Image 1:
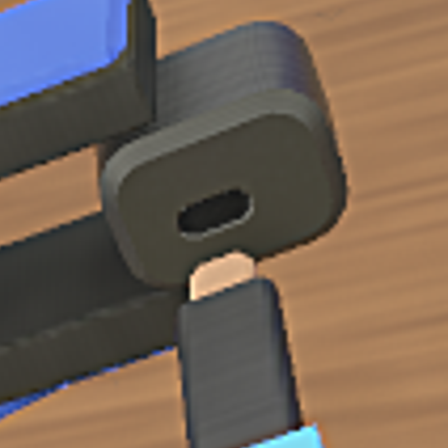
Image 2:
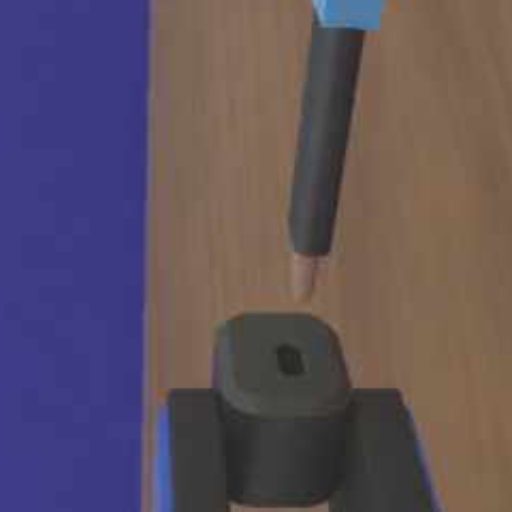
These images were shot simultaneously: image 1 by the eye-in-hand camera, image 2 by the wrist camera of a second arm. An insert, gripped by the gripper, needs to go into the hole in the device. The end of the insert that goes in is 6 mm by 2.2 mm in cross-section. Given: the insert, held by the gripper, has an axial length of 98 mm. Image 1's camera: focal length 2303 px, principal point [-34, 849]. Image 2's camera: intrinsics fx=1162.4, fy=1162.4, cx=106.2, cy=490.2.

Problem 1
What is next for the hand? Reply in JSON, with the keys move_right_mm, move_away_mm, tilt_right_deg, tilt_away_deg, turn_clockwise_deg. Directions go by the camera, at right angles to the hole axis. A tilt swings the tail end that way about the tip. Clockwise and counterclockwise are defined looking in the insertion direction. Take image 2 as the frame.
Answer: {"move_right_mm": -0.1, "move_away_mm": 0.1, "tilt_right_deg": -1, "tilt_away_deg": 0, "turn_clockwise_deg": 0}
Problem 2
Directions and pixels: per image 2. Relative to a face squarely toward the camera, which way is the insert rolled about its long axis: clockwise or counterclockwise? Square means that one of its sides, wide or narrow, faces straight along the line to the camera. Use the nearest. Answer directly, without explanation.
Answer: Counterclockwise
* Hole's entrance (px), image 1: [214, 214]
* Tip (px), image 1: [220, 266]
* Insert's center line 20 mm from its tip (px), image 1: [238, 389]
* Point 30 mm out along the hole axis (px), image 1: [239, 389]
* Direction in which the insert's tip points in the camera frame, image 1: [0.01, -0.68, 0.73]
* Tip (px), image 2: [300, 292]
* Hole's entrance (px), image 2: [291, 359]
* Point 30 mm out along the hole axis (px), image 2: [321, 122]
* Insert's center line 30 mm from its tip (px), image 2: [337, 32]
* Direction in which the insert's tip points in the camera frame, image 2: [-0.01, 0.75, 0.66]
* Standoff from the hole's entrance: 0.94 cm
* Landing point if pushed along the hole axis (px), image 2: [292, 359]
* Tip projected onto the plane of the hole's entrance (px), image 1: [213, 215]
